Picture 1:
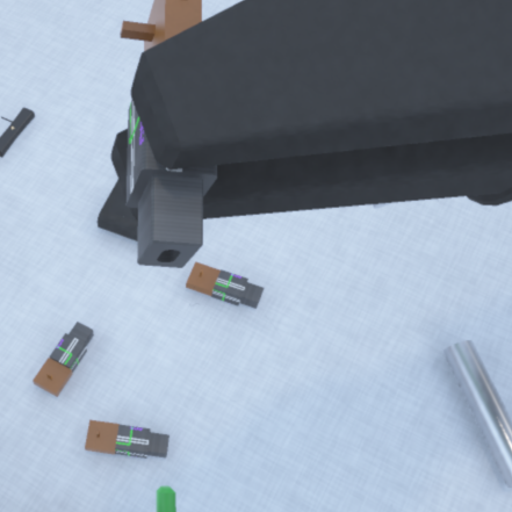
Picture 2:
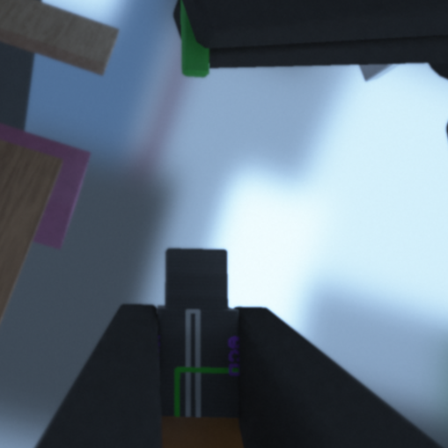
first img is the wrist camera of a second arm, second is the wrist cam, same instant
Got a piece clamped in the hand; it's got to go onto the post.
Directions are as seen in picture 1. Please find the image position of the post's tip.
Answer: (165,486)
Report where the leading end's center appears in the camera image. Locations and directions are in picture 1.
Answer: (168,256)
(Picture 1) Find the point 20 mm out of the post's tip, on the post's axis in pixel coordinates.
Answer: (164,347)
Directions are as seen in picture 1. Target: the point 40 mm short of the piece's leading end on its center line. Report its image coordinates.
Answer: (170,15)
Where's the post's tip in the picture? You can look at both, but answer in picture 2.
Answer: (195,75)
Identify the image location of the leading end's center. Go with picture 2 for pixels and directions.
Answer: (195,249)
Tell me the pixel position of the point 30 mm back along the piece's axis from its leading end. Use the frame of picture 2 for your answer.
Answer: (195,429)
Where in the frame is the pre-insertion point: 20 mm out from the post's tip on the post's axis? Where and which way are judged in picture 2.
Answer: (197,174)
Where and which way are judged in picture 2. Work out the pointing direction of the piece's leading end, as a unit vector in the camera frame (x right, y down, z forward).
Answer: [0.02, -0.98, 0.21]
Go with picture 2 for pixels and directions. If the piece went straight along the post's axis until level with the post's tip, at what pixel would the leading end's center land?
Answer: (192,73)
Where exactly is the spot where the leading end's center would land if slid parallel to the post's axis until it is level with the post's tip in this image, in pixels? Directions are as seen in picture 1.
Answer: (171,486)
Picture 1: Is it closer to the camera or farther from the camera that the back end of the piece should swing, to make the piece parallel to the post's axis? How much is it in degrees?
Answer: Closer, 1°
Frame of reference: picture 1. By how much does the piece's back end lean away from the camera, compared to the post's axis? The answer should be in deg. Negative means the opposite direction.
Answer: 1
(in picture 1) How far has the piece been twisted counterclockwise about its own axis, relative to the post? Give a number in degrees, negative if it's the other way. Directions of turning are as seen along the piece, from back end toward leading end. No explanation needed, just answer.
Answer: 8
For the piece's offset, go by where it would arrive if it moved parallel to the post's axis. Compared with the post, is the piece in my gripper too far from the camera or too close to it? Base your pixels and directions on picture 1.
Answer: It's too far from the camera.
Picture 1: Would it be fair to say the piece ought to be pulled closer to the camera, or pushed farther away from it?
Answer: pulled
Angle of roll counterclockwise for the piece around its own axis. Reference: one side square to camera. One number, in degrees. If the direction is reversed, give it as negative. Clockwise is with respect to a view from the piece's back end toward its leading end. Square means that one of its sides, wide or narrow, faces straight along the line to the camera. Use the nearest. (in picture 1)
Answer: 14
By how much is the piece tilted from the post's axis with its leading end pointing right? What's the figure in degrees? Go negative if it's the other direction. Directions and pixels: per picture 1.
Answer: -1
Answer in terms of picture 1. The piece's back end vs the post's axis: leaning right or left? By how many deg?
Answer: Right, 1°
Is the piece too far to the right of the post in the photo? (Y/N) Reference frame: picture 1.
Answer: Y
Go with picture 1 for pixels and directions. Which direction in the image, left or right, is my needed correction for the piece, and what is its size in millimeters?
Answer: Left, 0.8 mm
